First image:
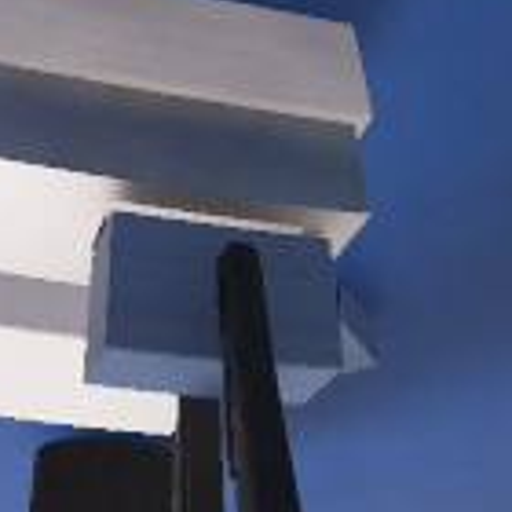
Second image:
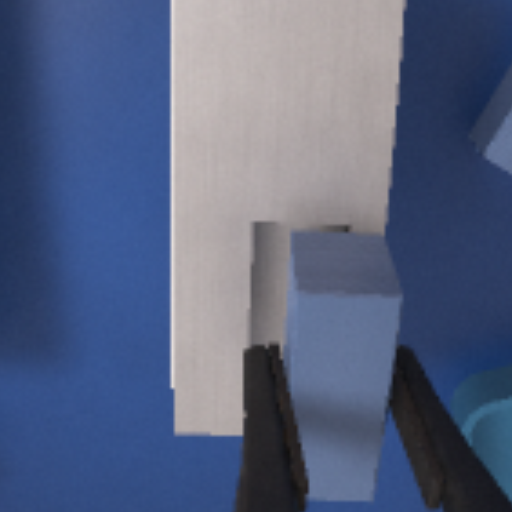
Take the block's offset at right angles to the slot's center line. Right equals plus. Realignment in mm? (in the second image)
-5.9 mm
